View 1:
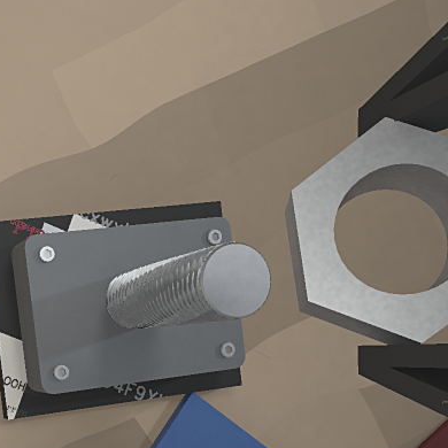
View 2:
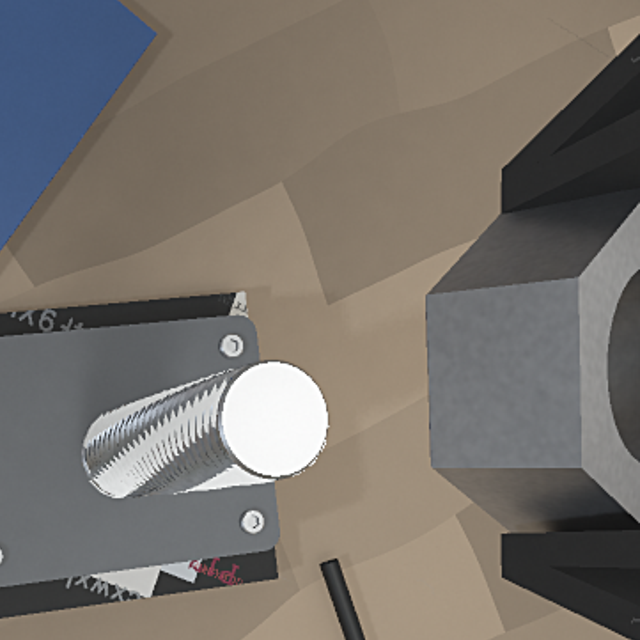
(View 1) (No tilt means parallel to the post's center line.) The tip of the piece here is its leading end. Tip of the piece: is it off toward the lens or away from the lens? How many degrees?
Away from the lens, 25°
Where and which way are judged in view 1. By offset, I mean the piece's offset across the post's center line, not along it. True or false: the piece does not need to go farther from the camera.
False
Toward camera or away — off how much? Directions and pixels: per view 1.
0.7 mm toward the camera.
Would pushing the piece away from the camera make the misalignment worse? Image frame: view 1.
No
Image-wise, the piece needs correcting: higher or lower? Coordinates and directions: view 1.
Lower
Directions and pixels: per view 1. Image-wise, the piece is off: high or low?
High
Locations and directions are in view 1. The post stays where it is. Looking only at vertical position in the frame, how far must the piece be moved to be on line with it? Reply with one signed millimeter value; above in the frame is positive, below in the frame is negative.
-0.6 mm
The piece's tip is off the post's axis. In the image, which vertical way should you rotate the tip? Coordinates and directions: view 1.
Up
